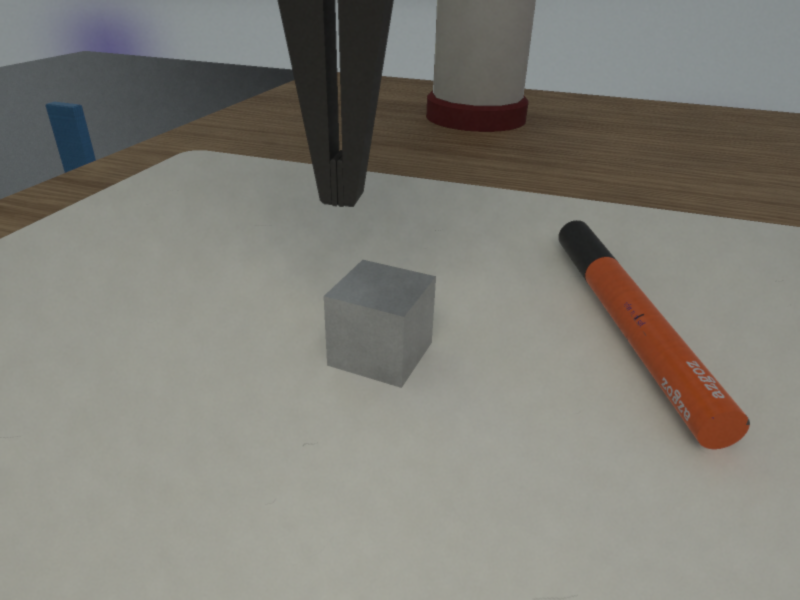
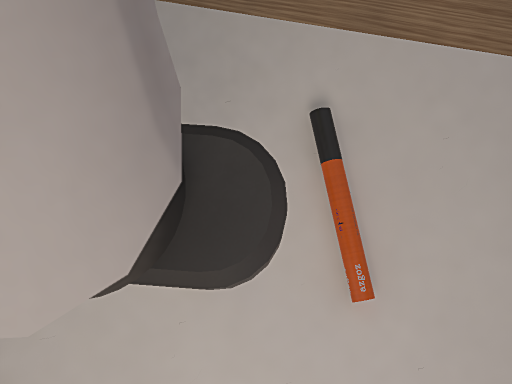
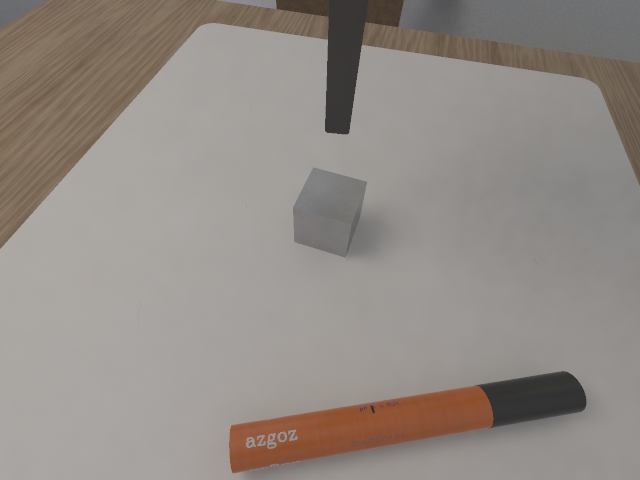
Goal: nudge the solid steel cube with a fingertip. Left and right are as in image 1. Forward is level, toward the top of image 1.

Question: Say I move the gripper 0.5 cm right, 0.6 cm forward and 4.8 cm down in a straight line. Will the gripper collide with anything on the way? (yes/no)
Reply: yes
